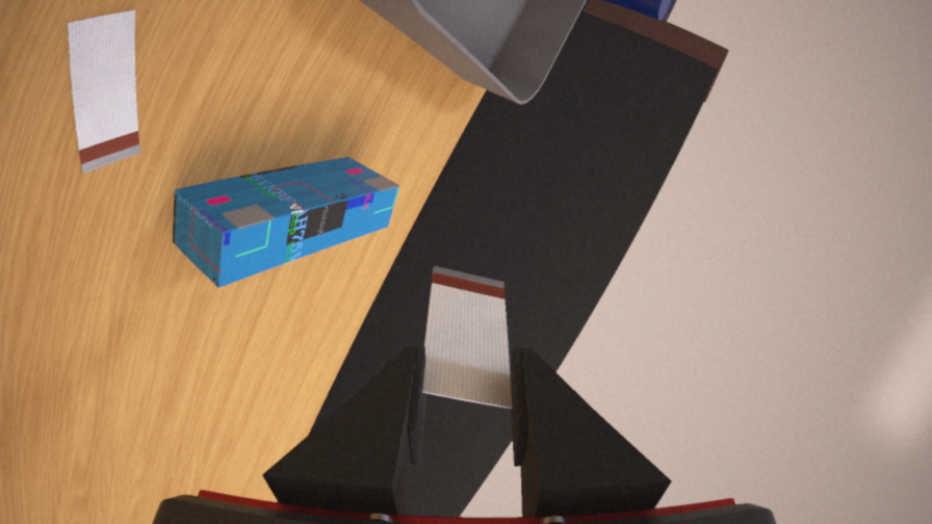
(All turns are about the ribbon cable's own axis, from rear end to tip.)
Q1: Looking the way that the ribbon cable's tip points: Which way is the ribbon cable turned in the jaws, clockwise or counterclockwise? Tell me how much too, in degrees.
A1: clockwise, 15 deg

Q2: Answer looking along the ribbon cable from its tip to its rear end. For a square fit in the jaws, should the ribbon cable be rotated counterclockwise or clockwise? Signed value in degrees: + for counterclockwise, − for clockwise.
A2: -15

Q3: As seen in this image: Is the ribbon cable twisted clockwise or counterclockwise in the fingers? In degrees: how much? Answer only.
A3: clockwise, 15 deg

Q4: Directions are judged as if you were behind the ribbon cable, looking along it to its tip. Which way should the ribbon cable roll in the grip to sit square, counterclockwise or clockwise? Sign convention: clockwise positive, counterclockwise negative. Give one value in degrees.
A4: -15
